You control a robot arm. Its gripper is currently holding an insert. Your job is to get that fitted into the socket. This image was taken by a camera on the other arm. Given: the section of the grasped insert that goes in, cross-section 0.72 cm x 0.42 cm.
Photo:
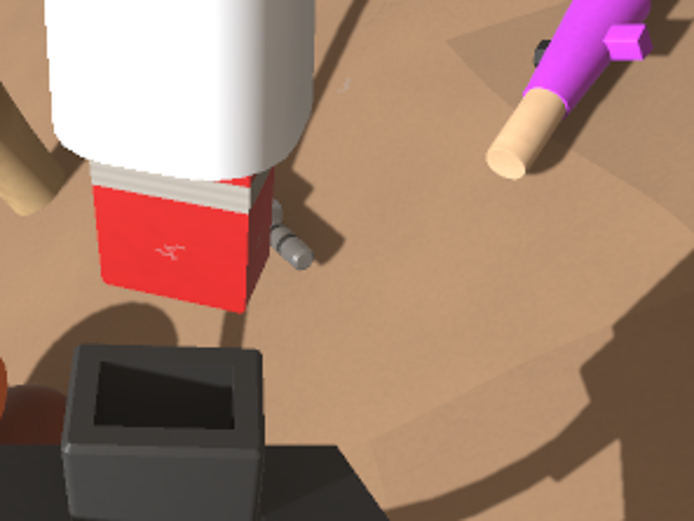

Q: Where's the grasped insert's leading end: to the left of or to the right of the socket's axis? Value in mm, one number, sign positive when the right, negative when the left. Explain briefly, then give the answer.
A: Leading end at (186, 272), socket at (165, 394)
Gap along the axis ≈ 11.4 mm
Pushed straight in, it lands at (184, 420)
Its miss has a component of 18.7 px to the right
Scale that way ≈ 17.21 px/mm
Offset = 18.7 / 17.21 = 1.1 mm
Answer: 1.1
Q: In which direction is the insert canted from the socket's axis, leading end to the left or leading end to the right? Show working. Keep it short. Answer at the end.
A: Leading end at (186, 272)
10 mm back along its center line: (182, 90)
If it were straight, that would be at (189, 94)
The difference has a component of 6.7 px to the left
At about 23.91 px/mm, that's 6.7 / 23.91 = 0.3 mm
Its tail end leans asin(0.3 / 10) = 2° that way, so its leading end points to the right
Answer: right
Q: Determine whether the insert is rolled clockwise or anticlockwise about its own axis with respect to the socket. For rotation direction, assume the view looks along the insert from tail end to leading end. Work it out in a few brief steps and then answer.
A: Across its leading end, its midline runs from (118, 258) to (257, 287)
Matched to the socket, that would run from (113, 272) to (260, 272)
So it's rolled about 17° clockwise
Answer: clockwise
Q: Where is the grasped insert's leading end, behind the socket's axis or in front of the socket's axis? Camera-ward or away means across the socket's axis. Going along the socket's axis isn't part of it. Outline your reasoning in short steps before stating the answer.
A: Leading end at (186, 272), socket at (165, 394)
Gap along the axis ≈ 11.4 mm
Pushed straight in, it lands at (184, 420)
Its miss has a component of 25.9 px toward the viewer
Scale that way ≈ 13.18 px/mm
Offset = 25.9 / 13.18 = 2.0 mm
Answer: in front
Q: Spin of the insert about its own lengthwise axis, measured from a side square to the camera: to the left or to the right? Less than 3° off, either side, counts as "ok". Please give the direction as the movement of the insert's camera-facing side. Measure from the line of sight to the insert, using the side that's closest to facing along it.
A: left
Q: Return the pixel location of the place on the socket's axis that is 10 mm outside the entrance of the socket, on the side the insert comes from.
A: (164, 266)
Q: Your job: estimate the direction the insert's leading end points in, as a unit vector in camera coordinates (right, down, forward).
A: [0.03, 0.69, 0.73]
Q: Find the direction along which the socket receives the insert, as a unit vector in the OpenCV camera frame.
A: [0.00, 0.66, 0.75]
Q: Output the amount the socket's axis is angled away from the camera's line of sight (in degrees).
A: 41°
